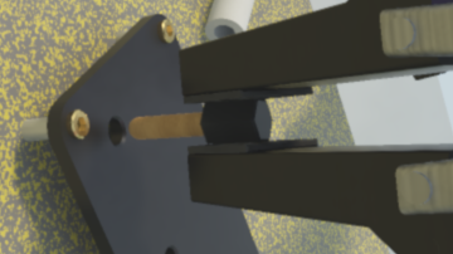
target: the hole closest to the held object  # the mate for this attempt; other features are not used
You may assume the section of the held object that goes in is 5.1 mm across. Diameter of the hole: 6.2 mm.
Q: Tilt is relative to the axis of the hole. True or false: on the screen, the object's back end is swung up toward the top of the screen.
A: False
